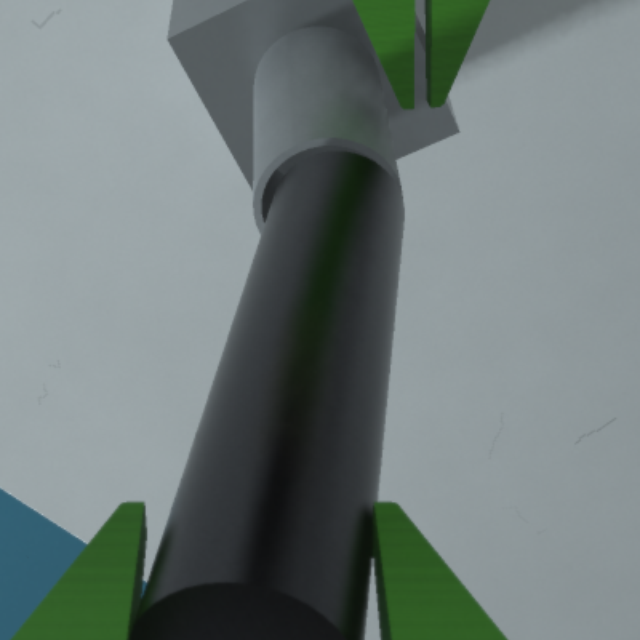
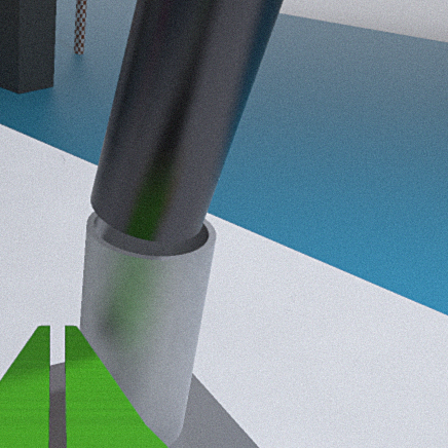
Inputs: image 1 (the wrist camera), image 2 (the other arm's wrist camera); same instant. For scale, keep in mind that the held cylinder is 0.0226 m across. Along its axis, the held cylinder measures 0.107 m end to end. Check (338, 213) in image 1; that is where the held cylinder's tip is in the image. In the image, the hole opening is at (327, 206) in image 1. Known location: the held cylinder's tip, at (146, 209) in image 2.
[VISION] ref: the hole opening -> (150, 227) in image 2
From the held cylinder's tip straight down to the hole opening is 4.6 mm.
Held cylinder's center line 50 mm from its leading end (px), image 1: (306, 364)
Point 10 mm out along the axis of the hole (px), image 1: (330, 235)
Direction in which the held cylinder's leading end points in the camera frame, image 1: [0.14, -0.50, 0.85]
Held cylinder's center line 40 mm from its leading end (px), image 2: (207, 3)
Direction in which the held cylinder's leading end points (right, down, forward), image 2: [-0.17, 0.81, 0.56]
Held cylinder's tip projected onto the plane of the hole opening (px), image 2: (143, 229)
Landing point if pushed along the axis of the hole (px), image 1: (336, 200)
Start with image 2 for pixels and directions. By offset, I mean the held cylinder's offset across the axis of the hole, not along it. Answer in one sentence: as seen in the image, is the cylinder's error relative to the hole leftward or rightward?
Its error is leftward.
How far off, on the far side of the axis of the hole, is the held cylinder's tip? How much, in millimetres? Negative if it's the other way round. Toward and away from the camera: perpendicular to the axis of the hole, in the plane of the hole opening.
-1
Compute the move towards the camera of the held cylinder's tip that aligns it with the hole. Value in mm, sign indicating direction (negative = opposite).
-1
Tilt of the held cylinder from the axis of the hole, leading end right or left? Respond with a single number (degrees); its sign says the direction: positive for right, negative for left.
-9
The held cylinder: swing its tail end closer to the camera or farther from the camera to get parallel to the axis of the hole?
Farther
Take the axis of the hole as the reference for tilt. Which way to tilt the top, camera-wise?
Away from the camera.
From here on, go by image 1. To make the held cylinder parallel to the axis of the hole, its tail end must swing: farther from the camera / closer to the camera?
Farther
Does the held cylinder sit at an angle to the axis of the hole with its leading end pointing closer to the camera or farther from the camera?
Farther
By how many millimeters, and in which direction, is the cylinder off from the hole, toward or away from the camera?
1 mm toward the camera
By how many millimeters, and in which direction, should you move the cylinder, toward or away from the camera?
1 mm away from the camera
